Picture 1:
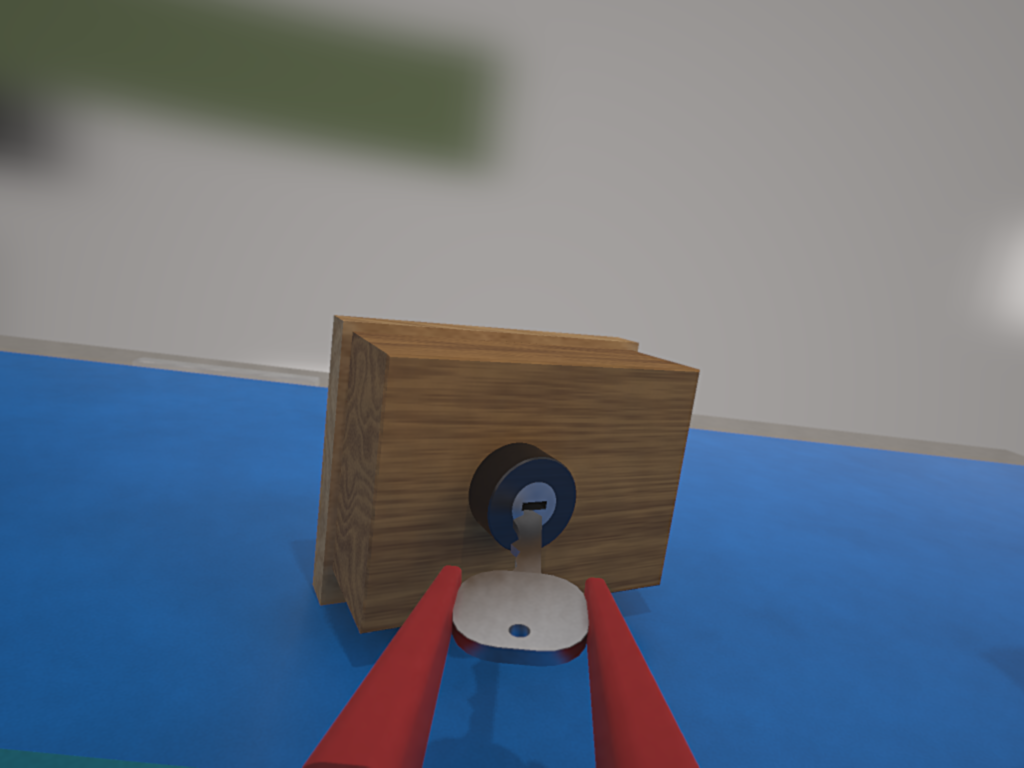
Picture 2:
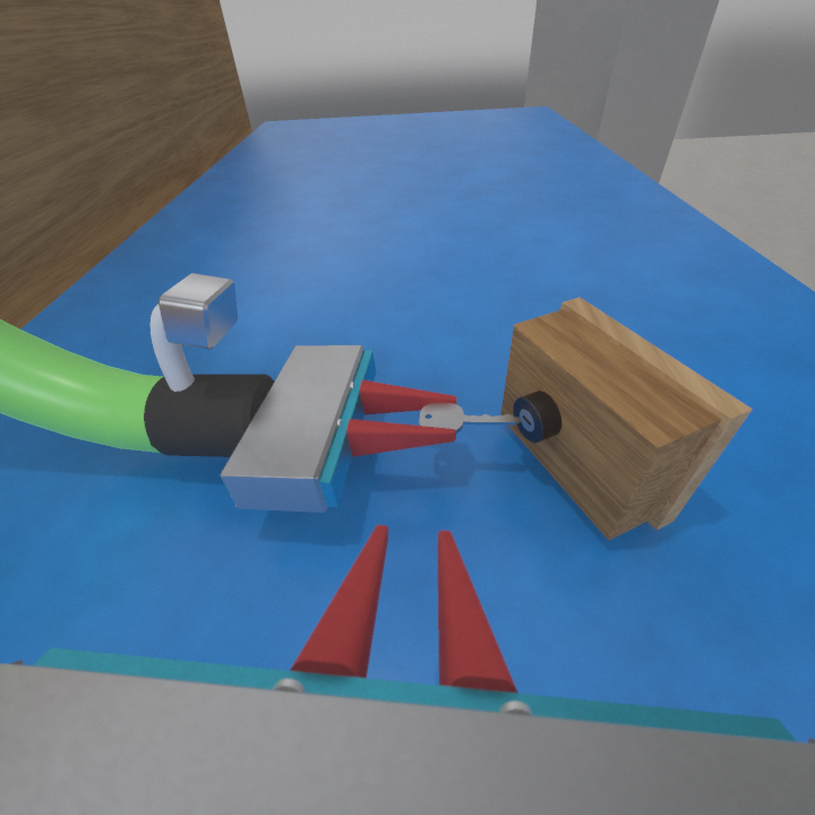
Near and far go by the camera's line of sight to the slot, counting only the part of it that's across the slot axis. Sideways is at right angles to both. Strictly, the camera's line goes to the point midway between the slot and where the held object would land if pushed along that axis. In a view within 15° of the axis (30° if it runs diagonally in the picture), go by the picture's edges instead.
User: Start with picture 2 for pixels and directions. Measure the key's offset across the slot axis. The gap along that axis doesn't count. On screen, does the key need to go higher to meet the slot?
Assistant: No
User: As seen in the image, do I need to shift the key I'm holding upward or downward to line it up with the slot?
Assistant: downward
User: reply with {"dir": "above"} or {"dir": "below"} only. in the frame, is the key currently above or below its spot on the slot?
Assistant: {"dir": "above"}
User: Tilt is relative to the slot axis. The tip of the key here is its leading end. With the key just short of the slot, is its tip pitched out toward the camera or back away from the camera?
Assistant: Out toward the camera
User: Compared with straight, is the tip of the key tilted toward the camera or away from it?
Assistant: The tip is tilted 21.3° toward the camera.
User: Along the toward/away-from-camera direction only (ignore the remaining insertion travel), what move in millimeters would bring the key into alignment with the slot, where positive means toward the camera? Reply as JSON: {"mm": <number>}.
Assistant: {"mm": 2.7}
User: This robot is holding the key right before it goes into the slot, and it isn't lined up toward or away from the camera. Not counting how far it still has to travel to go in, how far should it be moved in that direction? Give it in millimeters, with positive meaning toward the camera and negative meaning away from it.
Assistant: +2.7 mm
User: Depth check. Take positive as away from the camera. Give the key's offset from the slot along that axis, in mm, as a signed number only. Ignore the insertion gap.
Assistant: +2.7
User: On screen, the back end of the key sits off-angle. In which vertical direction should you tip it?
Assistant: Down
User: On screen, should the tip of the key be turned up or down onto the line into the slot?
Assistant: up
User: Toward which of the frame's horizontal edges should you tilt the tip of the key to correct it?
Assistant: Toward the top edge
